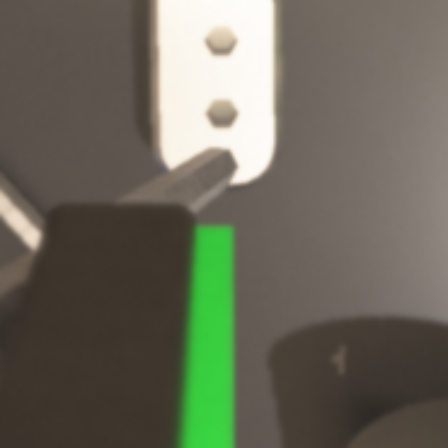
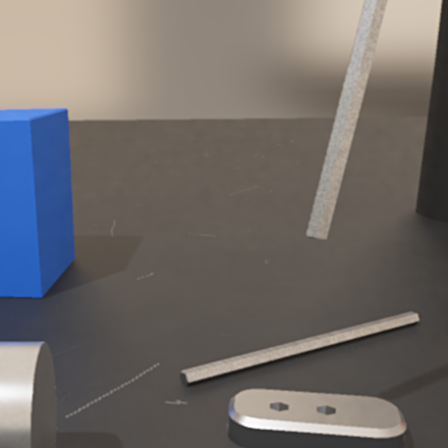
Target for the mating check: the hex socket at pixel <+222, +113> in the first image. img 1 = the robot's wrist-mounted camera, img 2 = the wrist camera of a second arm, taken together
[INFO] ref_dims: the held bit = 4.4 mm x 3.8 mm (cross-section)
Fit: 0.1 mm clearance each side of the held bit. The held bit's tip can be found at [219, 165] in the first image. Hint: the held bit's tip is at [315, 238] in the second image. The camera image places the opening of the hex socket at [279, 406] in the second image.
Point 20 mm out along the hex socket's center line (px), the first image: [220, 159]
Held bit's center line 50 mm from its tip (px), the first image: [65, 272]
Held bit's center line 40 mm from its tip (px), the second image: [371, 18]
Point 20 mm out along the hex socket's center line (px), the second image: [285, 319]
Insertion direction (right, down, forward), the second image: [0.03, 0.93, 0.38]
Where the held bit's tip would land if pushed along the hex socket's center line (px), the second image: [301, 408]
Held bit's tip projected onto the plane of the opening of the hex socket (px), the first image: [223, 79]
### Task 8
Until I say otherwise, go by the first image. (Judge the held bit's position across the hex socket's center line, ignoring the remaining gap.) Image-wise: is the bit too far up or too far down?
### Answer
Too far up
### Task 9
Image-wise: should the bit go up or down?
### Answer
Down
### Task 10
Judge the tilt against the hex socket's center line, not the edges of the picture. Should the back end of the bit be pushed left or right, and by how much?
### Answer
Right, 10°
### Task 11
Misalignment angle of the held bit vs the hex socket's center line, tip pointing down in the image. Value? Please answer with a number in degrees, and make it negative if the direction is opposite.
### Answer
10
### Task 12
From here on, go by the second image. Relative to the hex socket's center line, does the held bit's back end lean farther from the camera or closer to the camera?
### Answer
Farther
